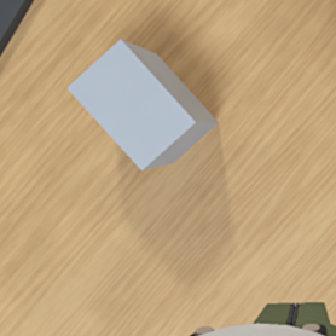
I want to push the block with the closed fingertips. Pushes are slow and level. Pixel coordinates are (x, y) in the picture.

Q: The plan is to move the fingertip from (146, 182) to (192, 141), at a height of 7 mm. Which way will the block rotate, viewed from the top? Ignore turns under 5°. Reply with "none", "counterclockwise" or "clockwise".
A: counterclockwise
